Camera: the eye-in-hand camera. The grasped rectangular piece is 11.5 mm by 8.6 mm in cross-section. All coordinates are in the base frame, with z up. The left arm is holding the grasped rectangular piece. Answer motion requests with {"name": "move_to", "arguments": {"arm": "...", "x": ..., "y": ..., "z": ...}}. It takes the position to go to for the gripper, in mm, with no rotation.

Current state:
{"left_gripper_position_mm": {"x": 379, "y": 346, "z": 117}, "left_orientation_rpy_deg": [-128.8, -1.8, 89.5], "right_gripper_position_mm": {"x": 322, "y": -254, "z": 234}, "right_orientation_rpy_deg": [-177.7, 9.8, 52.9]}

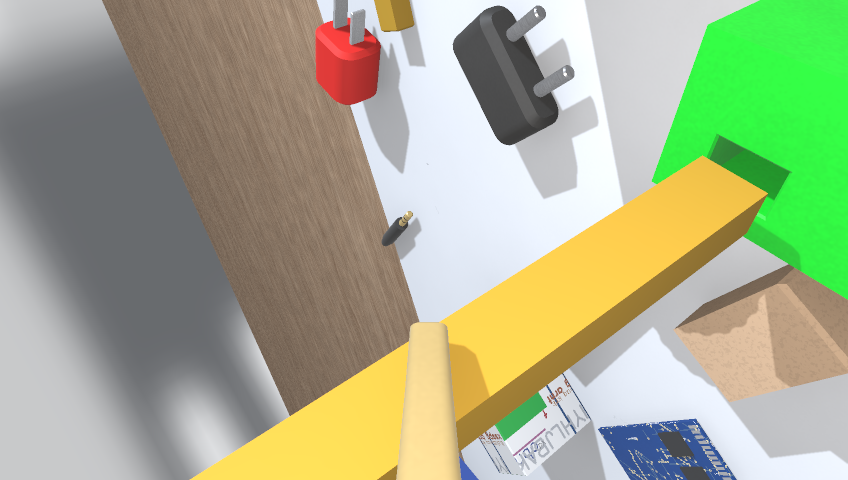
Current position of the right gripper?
{"x": 322, "y": -254, "z": 234}
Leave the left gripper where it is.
{"name": "move_to", "arguments": {"arm": "left", "x": 379, "y": 346, "z": 117}}
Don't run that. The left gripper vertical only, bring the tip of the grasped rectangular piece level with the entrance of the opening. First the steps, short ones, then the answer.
Now at {"x": 379, "y": 346, "z": 117}
Move by {"x": 0, "y": 0, "z": -5}
x: 379 + 0 = 379
y: 346 + 0 = 346
z: 117 - 5 = 112
Final answer: {"name": "move_to", "arguments": {"arm": "left", "x": 379, "y": 346, "z": 112}}
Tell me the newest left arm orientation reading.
[-128.8, -1.8, 89.5]
